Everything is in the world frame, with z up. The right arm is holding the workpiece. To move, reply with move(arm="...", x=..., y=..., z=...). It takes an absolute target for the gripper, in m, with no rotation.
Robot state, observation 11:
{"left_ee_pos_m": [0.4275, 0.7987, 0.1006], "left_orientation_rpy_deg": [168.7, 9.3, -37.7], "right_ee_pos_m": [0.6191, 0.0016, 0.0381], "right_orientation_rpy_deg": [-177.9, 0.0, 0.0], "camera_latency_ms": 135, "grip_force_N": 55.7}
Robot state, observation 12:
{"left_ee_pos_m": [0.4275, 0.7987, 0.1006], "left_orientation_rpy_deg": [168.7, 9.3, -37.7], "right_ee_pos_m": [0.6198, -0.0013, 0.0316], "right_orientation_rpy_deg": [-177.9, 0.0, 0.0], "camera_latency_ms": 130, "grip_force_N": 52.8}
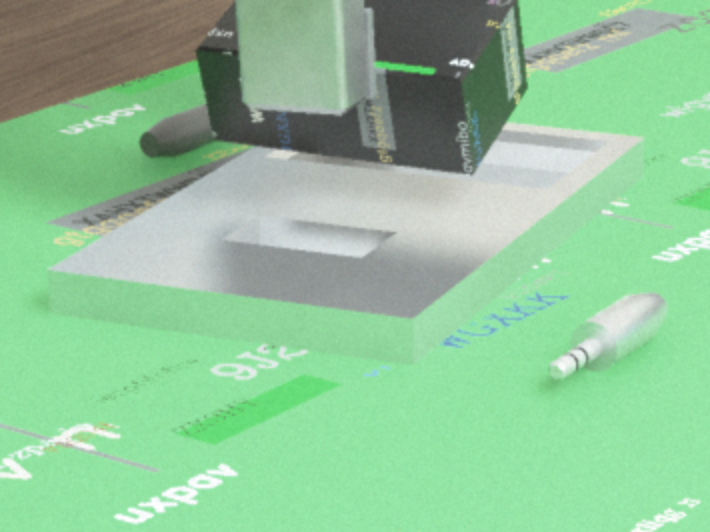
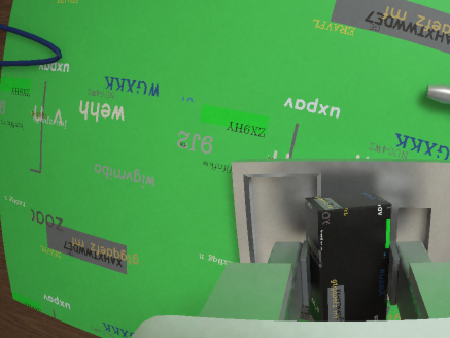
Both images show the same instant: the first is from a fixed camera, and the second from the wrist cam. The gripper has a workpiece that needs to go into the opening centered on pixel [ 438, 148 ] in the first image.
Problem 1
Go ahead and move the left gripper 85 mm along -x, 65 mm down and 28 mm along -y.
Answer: move(arm="left", x=0.3425, y=0.7707, z=0.0356)
